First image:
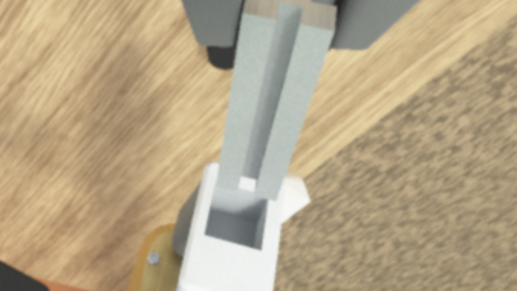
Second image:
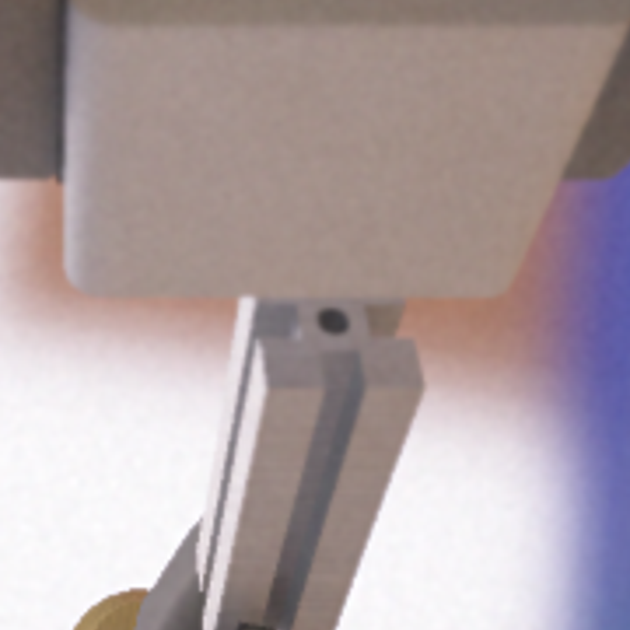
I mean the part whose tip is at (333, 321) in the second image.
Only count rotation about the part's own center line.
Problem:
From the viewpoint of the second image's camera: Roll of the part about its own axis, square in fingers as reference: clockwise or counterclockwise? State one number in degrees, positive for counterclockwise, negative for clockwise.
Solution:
13
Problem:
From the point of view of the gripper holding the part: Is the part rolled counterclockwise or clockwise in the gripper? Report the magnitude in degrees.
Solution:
13° clockwise
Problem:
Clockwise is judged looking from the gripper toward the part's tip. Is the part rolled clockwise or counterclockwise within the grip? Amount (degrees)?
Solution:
13° clockwise
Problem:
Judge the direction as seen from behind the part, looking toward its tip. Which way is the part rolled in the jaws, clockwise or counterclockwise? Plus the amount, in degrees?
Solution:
13° clockwise
